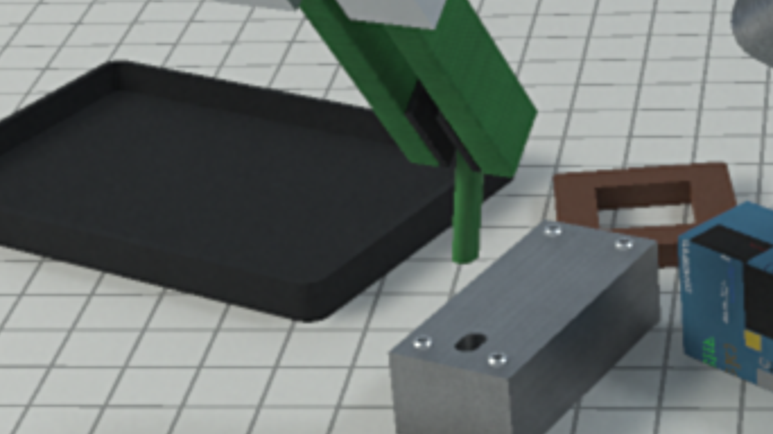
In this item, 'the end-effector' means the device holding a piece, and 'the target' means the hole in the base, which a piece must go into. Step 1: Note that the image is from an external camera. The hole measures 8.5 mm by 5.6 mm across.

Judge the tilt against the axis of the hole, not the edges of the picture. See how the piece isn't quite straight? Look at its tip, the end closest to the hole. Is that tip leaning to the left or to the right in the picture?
Left
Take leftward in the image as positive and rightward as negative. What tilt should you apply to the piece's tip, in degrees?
-7°
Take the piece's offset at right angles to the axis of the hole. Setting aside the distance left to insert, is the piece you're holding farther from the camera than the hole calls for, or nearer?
Farther
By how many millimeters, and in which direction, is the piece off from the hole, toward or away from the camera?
2.4 mm away from the camera
